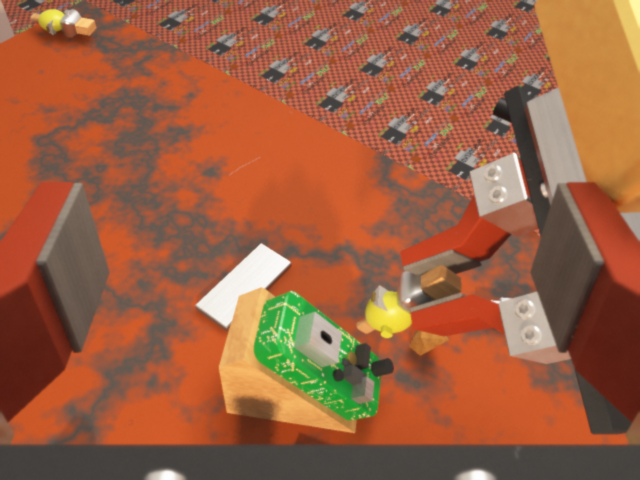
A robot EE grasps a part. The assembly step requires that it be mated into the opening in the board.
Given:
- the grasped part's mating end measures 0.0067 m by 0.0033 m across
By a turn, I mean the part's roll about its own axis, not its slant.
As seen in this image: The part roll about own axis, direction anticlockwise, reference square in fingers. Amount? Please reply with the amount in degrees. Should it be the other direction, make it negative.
-23
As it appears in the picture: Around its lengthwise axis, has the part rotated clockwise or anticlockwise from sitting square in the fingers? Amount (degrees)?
23° clockwise
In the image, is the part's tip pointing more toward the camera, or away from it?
away
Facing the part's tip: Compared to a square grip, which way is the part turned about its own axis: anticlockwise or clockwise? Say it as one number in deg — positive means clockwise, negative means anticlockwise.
-23
